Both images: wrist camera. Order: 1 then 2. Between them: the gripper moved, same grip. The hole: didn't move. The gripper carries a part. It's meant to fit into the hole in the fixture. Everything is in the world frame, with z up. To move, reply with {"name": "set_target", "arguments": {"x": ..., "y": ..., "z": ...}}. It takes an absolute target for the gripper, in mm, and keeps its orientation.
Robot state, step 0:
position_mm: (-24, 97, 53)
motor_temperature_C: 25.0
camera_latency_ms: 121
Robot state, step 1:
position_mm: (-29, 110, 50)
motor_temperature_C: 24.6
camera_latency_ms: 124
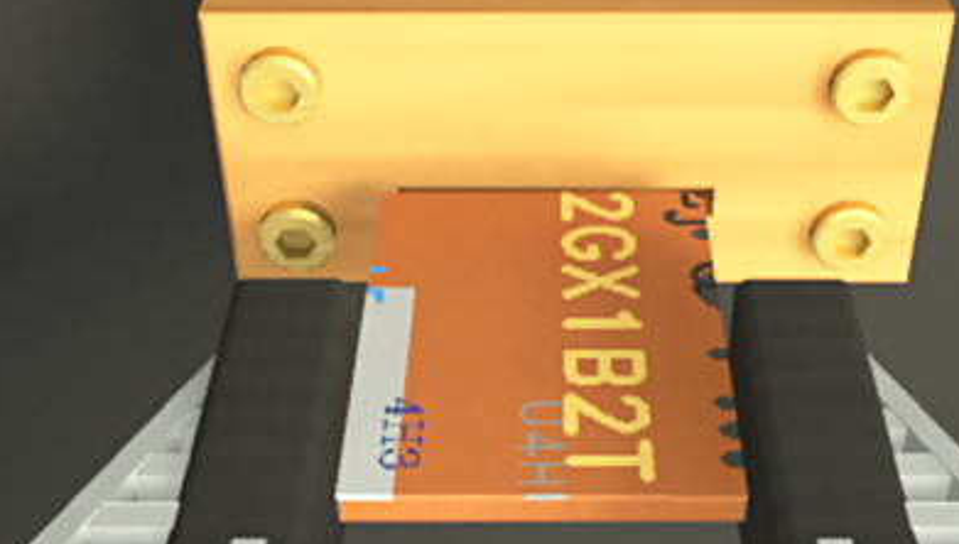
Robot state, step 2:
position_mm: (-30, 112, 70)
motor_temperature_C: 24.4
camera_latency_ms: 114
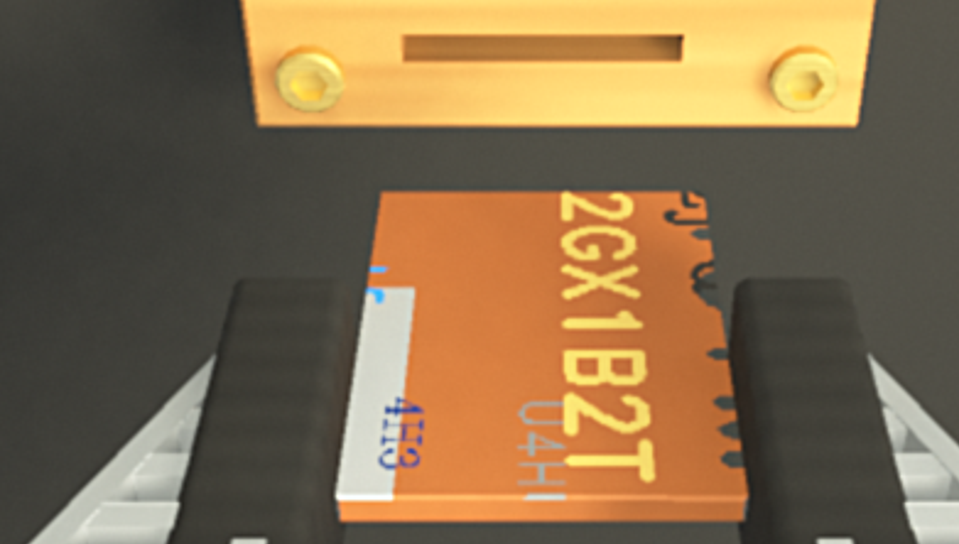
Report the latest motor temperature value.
24.4 C
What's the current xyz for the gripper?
(-30, 112, 70)
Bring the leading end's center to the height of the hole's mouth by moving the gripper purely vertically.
{"name": "set_target", "arguments": {"x": -30, "y": 112, "z": 46}}
